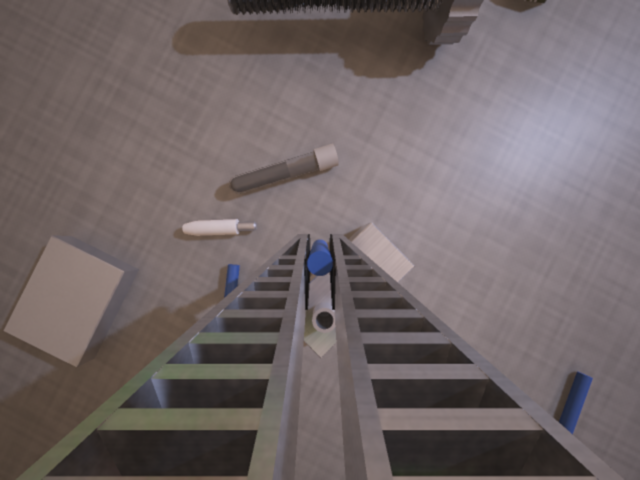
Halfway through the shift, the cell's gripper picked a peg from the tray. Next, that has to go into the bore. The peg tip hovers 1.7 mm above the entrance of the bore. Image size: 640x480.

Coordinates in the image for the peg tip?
[319, 247]
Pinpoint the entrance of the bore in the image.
[324, 320]
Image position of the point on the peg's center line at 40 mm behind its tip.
[320, 260]
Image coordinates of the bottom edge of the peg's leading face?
[319, 254]
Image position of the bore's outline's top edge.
[324, 311]
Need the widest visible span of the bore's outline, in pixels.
18 px
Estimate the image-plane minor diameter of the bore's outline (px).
18 px
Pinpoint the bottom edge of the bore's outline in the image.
[324, 329]
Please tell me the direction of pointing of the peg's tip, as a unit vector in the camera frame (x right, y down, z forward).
[0.00, -0.07, 1.00]
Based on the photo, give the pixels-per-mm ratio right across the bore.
2.3
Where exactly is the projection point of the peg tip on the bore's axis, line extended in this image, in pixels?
[324, 321]
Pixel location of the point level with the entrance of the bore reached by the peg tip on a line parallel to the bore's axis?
[319, 246]
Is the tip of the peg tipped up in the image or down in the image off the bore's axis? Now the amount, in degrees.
Up, 5°
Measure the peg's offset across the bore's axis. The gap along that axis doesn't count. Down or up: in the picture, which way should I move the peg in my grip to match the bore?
down
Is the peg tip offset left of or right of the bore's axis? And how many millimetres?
Left, 2.1 mm
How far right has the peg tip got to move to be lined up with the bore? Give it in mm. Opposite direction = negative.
+2.1
